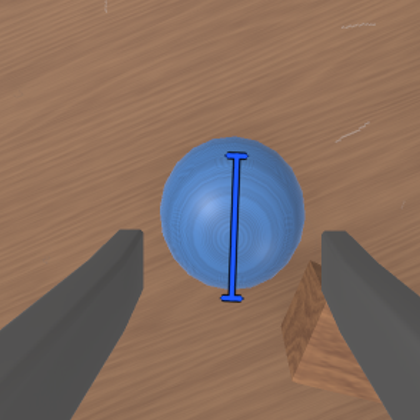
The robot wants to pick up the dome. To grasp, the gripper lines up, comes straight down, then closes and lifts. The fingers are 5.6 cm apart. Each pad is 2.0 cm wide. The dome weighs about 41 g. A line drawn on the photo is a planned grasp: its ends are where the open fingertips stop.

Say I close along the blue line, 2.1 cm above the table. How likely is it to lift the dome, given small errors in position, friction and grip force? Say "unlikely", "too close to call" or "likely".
unlikely
